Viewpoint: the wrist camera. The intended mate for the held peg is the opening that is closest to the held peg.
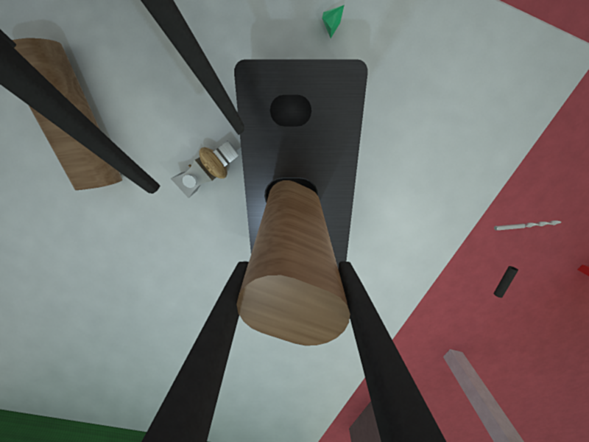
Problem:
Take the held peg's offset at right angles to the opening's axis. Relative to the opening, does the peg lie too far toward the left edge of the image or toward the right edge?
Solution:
It lies too far toward the right edge.

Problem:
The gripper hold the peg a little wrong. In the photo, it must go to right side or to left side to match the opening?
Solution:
Left side

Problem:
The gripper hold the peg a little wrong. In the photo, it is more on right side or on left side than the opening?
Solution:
Right side

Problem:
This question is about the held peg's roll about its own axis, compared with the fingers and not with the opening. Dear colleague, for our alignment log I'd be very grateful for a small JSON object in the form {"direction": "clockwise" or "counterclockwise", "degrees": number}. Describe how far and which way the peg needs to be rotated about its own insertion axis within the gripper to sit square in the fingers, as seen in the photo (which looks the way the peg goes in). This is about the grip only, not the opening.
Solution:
{"direction": "counterclockwise", "degrees": 25}

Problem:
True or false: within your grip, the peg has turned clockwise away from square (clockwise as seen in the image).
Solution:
True

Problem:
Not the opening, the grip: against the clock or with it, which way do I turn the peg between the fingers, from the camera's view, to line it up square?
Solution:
against

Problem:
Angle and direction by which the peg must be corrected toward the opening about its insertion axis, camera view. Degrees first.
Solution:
25° counterclockwise

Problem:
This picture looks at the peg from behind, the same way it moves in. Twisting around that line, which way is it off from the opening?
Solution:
Clockwise.
